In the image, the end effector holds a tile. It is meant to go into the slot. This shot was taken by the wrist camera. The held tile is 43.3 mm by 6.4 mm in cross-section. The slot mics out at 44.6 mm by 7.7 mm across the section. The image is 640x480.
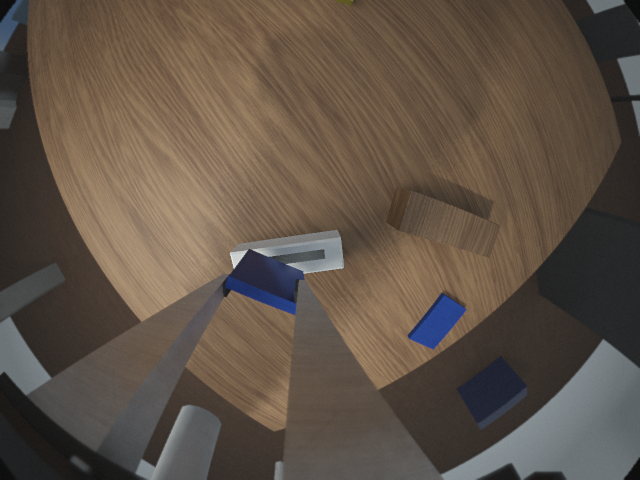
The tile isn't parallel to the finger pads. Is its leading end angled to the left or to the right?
left
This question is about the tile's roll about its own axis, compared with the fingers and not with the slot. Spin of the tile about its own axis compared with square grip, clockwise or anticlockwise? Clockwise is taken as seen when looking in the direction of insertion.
clockwise
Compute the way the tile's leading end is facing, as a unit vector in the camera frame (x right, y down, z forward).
[-0.12, -0.19, 0.98]
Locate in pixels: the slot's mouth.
(295, 257)
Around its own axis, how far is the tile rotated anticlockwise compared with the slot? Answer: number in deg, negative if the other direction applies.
-33
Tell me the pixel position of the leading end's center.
(274, 263)
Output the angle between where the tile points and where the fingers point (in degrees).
6 deg
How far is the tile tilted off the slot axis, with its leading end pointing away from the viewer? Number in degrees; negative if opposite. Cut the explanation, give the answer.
6
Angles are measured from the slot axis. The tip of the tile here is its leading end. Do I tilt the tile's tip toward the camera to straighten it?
Yes.
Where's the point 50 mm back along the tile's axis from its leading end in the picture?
(268, 290)
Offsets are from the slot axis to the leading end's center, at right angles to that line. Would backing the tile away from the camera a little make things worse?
Yes
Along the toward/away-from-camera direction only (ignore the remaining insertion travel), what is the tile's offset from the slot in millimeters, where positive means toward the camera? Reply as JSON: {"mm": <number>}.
{"mm": -6}
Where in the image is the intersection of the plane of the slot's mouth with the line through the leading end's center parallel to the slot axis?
(276, 259)
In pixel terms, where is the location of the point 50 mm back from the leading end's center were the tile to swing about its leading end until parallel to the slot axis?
(262, 296)
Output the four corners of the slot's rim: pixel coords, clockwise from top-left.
(266, 257), (324, 249), (325, 258), (268, 266)
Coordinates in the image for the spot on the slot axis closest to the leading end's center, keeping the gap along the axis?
(295, 261)
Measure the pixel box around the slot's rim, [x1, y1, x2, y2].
[266, 249, 325, 266]
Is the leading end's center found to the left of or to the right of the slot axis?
left
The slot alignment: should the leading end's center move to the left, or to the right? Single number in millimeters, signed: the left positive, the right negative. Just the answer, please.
-14
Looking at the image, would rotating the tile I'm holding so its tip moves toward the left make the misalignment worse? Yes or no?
Yes
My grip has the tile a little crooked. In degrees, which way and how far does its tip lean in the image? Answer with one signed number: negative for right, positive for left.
3°
